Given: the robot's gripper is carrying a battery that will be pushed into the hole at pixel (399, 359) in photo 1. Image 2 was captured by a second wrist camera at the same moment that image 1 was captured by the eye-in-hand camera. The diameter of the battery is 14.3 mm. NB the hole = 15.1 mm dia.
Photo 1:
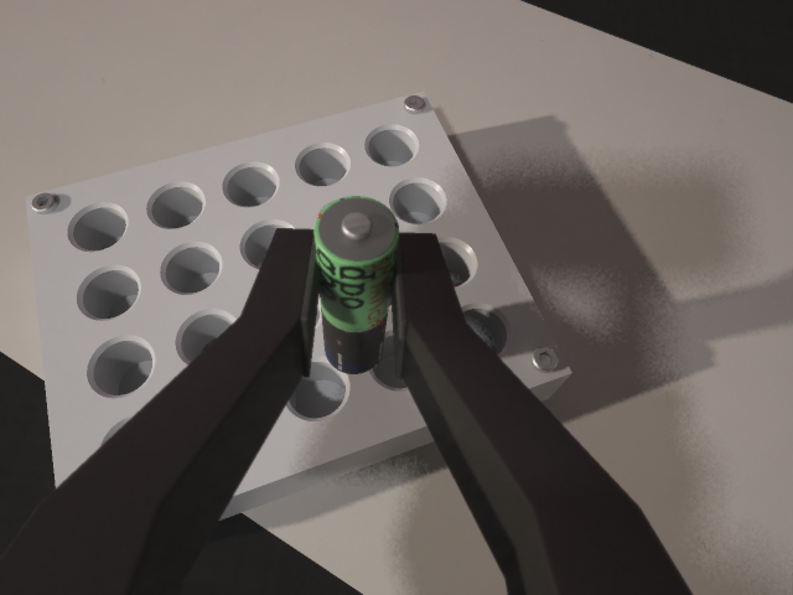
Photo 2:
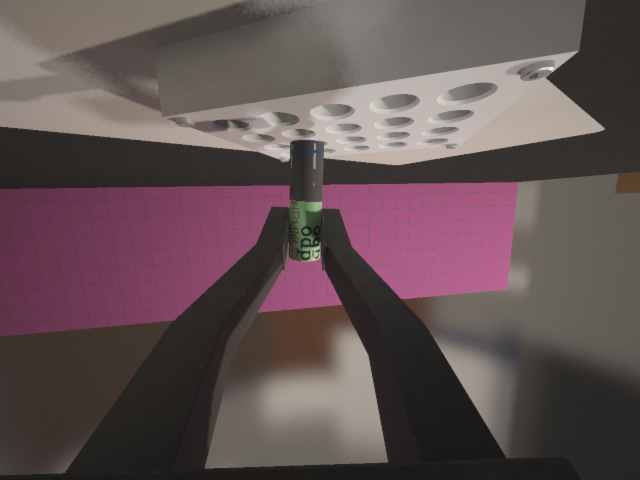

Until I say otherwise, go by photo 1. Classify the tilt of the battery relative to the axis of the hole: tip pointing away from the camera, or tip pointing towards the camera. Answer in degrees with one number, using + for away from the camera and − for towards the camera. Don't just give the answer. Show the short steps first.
If it were straight, the battery would be seen about 22° from end-on
It's seen about 23° from end-on
Its rear end leans 23 - 22 = 1° away from the camera, so its tip points towards the camera
Answer: -1
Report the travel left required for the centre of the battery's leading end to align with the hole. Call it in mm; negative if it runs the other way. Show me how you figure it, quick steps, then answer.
Tip at (353, 347), hole at (399, 359)
Gap along the axis ≈ 9.3 mm
Pushed straight in, it lands at (355, 360)
Its miss has a component of 44.3 px left
Scale that way ≈ 3.83 px/mm
Offset = 44.3 / 3.83 = 11.6 mm
Answer: -11.6
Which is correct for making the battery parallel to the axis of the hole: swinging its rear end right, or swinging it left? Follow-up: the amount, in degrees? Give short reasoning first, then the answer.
Tip at (353, 347)
50 mm back along its center line: (357, 228)
If it were straight, that would be at (338, 236)
The difference has a component of 18.5 px right
At about 6.01 px/mm, that's 18.5 / 6.01 = 3.1 mm
Its rear end leans asin(3.1 / 50) = 4° that way, so its tip points left
Answer: 4 degrees left
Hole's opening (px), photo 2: (278, 119)
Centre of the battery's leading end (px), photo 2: (307, 142)
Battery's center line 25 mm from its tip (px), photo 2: (305, 202)
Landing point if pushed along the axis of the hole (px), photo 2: (306, 119)
